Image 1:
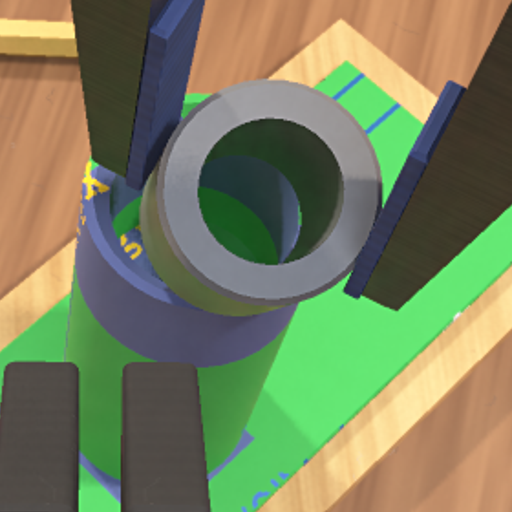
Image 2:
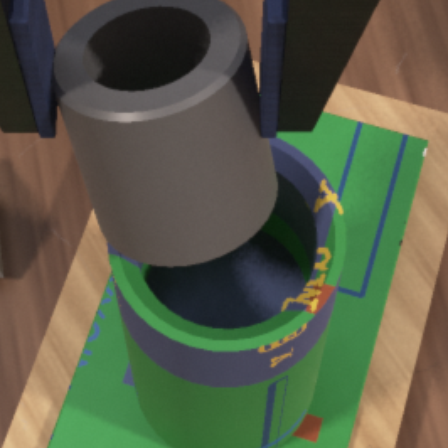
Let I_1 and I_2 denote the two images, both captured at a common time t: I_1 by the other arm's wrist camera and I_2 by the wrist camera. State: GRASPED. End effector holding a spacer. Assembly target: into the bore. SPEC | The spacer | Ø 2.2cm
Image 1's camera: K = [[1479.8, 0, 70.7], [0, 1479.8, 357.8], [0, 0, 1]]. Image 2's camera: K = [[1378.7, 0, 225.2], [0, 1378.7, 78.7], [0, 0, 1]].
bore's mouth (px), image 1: (206, 198)
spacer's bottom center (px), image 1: (237, 218)
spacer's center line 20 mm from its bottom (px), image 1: (265, 195)
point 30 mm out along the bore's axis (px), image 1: (248, 42)
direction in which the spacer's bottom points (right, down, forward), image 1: [-0.02, 0.01, 1.00]
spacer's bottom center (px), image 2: (186, 195)
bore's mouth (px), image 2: (226, 234)
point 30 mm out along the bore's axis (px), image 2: (228, 126)
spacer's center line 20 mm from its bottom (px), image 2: (152, 70)
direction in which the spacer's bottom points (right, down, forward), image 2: [0.17, 0.74, 0.65]
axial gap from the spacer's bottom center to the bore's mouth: 4.5 mm
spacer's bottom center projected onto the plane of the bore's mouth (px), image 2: (187, 210)
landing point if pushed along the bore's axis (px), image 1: (231, 237)
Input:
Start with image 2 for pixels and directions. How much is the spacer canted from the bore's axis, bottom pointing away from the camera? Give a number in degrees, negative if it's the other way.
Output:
-21
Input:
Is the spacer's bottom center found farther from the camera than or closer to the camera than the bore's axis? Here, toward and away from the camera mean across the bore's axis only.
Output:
farther
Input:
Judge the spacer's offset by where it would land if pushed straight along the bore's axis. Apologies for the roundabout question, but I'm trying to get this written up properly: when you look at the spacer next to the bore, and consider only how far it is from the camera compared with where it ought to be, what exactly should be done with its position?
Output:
Move it closer to the camera
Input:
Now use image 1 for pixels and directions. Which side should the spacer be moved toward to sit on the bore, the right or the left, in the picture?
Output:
left
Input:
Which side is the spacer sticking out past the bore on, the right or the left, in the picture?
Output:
right
